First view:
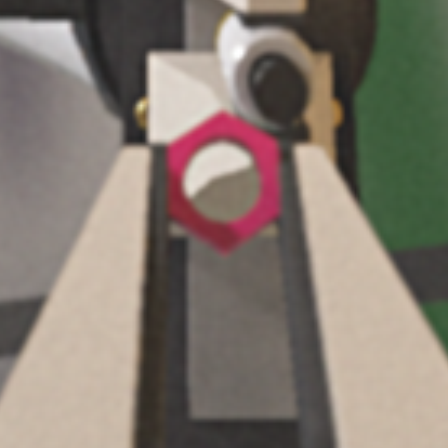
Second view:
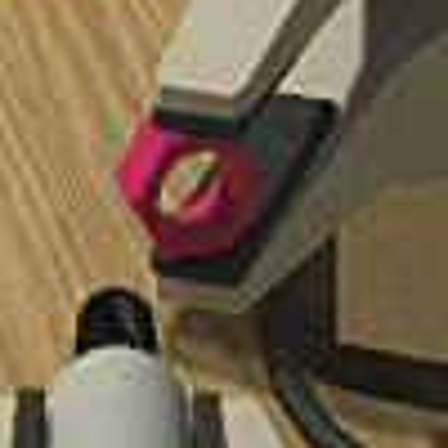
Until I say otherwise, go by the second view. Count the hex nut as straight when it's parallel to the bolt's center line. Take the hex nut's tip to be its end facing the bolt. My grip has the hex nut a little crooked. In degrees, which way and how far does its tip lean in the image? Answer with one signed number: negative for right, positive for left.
-18.2°
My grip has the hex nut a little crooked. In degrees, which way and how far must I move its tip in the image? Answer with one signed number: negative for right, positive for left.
18.2°
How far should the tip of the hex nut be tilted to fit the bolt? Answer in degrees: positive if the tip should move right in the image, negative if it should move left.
-18.2°
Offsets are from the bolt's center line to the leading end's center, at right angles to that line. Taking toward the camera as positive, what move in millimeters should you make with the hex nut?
-6 mm
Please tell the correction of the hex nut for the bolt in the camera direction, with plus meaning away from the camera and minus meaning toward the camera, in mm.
+6 mm
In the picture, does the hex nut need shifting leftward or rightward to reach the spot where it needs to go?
It needs shifting leftward.
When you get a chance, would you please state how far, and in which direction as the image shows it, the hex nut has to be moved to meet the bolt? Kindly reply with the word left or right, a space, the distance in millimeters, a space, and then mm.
left 7 mm
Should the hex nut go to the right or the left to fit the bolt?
It should go to the left.
